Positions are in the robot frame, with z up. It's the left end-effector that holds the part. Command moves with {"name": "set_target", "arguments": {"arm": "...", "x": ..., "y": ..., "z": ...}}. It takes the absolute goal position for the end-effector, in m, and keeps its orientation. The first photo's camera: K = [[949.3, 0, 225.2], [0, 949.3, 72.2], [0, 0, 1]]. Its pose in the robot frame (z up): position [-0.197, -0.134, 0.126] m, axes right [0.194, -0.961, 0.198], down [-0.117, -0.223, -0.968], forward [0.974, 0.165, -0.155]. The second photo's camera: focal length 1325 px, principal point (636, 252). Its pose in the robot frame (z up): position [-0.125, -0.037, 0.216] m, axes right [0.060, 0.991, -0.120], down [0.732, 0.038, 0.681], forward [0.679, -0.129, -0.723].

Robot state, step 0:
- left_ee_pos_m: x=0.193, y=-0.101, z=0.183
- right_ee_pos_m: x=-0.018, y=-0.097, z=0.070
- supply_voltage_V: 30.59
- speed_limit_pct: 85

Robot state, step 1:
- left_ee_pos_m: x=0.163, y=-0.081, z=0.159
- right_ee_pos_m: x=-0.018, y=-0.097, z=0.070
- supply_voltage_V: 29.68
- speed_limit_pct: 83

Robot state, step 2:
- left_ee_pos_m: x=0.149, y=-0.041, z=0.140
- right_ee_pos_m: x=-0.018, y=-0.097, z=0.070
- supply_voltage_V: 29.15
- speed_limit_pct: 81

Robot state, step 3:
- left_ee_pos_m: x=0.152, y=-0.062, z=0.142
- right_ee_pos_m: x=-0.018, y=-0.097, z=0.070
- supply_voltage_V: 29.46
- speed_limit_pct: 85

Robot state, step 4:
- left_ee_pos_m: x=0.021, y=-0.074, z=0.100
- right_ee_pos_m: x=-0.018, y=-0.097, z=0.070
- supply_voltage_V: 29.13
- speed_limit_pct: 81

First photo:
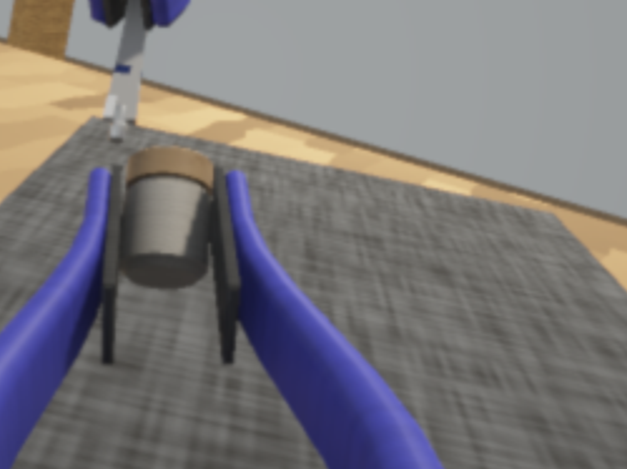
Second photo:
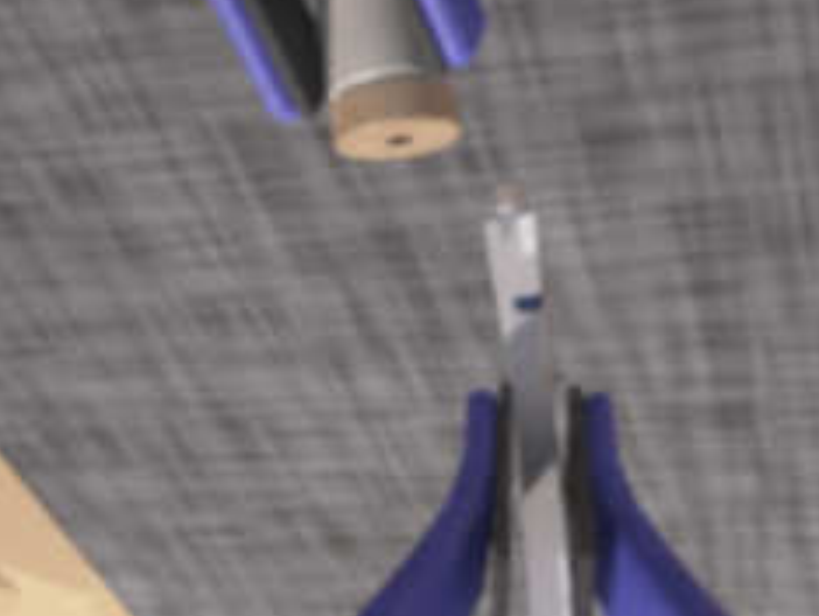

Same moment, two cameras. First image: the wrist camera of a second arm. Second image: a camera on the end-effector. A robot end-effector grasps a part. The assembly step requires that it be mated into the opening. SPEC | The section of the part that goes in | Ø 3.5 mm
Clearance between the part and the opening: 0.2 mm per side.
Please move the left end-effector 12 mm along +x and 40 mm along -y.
{"name": "set_target", "arguments": {"arm": "left", "x": 0.033, "y": -0.114, "z": 0.100}}
